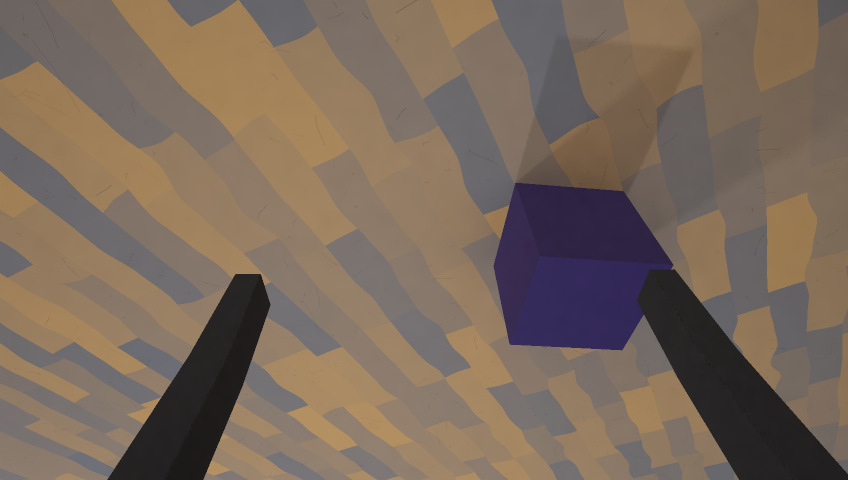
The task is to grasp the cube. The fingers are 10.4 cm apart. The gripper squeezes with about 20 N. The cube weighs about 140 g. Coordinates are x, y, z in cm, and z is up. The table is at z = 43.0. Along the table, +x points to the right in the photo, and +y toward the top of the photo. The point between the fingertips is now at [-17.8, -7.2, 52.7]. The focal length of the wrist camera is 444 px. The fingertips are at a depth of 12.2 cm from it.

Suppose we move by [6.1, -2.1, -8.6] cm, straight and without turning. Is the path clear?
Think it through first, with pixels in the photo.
Path of the gripper's tip: [455, 288] to [572, 185]
Height above the table: 9.7 cm to 1.0 cm
Nothing is in the way.
Answer: Yes.
